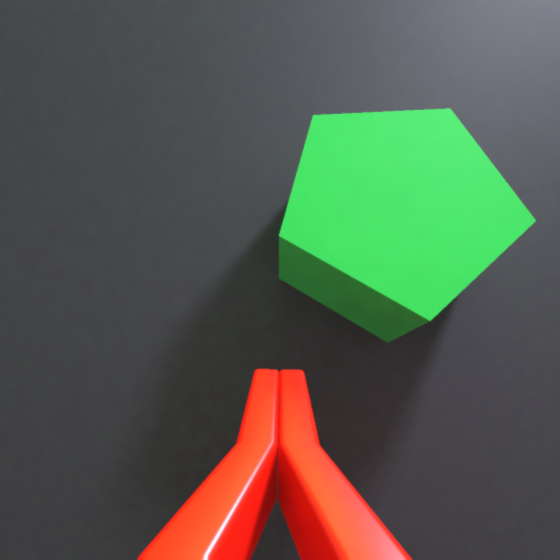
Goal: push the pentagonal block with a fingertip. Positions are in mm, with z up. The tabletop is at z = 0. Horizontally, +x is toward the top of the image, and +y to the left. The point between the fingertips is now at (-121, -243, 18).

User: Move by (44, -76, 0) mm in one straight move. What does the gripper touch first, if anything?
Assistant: The pentagonal block
